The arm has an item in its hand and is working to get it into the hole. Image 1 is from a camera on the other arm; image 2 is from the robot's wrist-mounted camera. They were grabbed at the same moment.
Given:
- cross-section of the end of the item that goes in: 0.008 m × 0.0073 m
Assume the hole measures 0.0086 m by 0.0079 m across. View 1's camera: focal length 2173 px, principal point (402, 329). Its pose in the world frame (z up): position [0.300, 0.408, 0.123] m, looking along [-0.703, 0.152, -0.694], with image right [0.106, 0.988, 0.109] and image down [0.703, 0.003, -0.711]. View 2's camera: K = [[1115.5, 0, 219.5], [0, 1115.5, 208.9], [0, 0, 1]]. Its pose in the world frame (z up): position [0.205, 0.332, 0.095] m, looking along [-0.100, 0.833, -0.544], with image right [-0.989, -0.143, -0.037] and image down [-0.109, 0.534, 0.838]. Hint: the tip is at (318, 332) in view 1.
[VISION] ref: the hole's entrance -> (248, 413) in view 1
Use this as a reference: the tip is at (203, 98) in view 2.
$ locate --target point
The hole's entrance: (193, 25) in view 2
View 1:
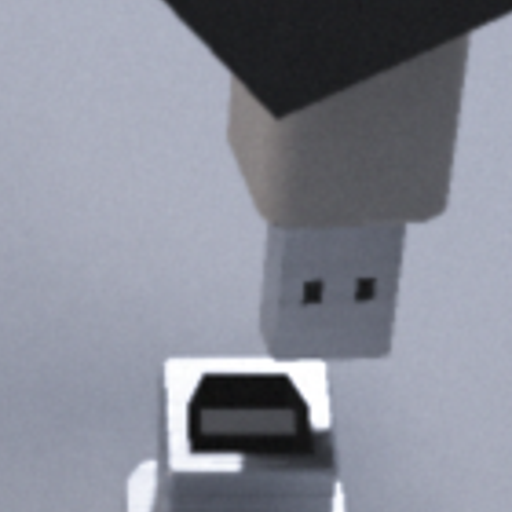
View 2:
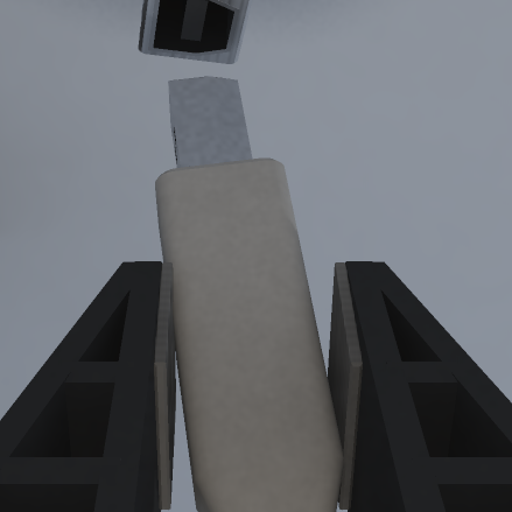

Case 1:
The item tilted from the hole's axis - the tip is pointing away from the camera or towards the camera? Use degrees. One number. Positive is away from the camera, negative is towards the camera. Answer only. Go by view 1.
-11
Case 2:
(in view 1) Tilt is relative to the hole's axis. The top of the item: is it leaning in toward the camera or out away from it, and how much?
Out away from the camera, 11 degrees
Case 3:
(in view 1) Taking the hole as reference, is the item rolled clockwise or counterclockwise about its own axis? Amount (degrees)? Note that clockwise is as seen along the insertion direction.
counterclockwise, 8°
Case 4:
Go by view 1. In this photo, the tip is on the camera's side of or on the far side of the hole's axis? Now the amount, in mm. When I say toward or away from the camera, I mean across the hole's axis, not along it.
far side, 2 mm
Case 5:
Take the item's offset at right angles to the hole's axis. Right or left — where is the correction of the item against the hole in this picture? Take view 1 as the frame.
Left
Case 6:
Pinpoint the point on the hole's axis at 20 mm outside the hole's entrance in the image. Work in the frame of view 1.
(267, 193)
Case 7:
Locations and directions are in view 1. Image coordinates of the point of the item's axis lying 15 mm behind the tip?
(338, 137)
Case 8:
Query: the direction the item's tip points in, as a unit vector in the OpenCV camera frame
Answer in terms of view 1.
[-0.11, 0.83, 0.55]
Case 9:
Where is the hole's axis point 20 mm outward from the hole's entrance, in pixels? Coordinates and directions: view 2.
(183, 181)
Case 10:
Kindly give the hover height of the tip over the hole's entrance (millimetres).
6 mm
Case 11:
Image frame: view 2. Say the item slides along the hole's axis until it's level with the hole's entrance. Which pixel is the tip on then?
(205, 55)
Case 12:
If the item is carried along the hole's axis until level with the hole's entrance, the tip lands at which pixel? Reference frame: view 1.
(311, 393)
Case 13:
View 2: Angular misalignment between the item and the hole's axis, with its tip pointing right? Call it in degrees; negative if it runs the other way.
-10
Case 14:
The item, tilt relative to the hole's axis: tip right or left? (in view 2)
left
